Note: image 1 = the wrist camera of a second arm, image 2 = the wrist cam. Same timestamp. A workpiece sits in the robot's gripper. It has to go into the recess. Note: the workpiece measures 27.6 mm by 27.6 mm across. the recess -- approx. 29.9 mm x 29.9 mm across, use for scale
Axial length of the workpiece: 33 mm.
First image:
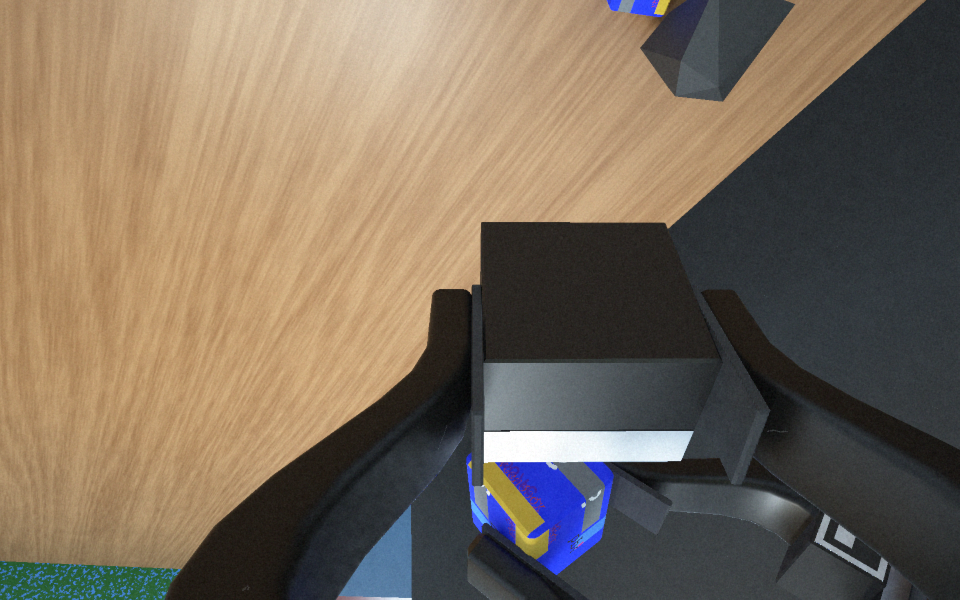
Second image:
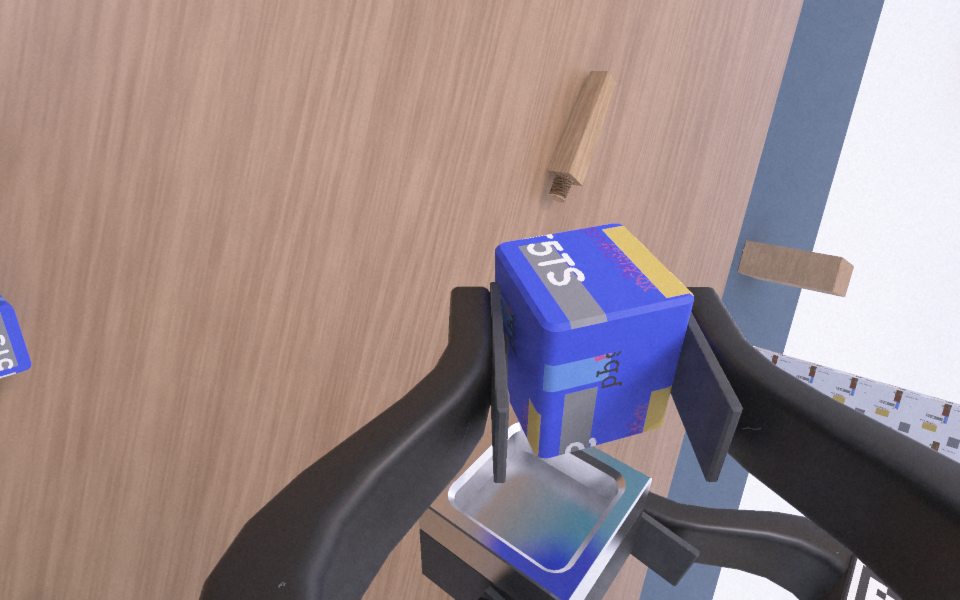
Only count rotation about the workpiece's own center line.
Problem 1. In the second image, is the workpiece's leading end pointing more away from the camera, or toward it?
away

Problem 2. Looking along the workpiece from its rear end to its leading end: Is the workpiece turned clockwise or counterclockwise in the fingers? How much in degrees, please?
counterclockwise, 17°

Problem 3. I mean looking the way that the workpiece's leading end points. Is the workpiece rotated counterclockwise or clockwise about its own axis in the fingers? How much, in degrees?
counterclockwise, 17°
